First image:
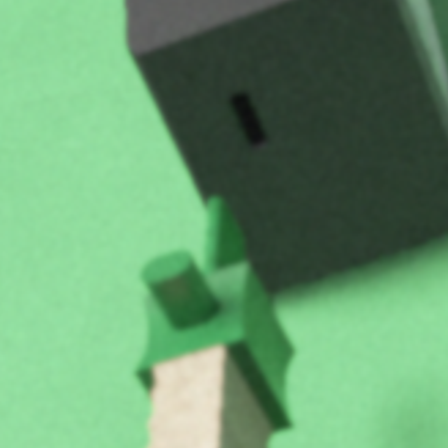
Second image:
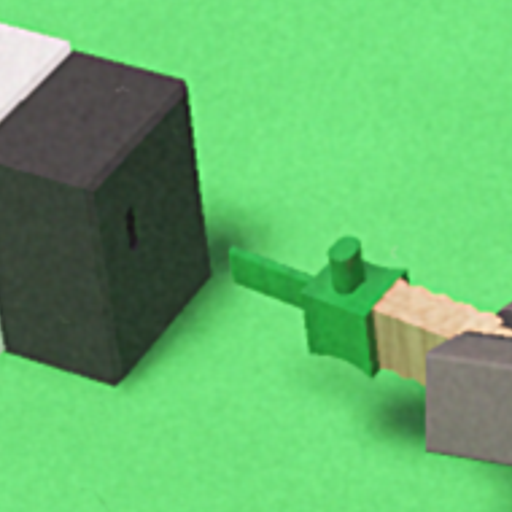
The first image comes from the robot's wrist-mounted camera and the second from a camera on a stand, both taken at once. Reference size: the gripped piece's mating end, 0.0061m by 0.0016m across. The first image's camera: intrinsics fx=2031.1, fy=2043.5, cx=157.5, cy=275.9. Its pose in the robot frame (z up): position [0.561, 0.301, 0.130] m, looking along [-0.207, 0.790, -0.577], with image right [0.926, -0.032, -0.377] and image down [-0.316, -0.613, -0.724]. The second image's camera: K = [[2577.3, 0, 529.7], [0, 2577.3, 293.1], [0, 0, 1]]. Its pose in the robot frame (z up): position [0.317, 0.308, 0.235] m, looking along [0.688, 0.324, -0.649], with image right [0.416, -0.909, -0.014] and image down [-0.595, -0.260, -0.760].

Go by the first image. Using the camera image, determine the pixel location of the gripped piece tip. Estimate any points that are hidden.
(226, 221)

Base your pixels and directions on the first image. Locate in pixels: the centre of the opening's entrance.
(248, 121)

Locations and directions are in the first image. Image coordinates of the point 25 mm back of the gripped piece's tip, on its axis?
(214, 411)

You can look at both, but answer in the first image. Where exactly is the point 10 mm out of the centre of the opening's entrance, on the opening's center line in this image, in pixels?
(256, 180)

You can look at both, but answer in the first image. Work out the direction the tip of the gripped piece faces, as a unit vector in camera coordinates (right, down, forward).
[0.07, -0.64, 0.77]

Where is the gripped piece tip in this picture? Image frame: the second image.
(234, 264)

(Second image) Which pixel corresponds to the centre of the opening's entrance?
(133, 228)

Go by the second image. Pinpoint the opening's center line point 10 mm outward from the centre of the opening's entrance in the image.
(199, 247)

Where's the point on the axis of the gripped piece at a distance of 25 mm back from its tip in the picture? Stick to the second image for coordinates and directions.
(399, 327)

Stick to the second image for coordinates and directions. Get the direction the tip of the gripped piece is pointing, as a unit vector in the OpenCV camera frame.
[-0.86, -0.32, 0.40]

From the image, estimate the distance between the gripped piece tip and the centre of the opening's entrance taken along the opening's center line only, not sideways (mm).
16.9 mm

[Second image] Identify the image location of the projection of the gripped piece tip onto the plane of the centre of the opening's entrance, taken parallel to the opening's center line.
(120, 231)

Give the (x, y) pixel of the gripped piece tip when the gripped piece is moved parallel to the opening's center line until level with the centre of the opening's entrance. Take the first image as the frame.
(216, 118)

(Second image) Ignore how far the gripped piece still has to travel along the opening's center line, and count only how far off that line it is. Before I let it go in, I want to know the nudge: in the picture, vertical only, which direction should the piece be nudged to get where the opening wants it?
Up

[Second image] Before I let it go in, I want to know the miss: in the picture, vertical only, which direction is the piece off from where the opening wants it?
Down

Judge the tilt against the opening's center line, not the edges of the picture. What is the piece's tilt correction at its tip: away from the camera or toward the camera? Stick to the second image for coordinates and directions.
The tip needs 4° toward the camera.

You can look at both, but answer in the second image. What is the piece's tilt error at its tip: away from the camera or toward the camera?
The tip is off by 4° away from the camera.

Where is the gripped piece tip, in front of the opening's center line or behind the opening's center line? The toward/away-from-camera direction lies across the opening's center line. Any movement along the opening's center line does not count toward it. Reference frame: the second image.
In front

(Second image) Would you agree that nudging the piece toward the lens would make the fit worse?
Yes

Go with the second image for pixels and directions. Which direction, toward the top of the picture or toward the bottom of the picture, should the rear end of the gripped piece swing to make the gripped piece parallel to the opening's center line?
Up
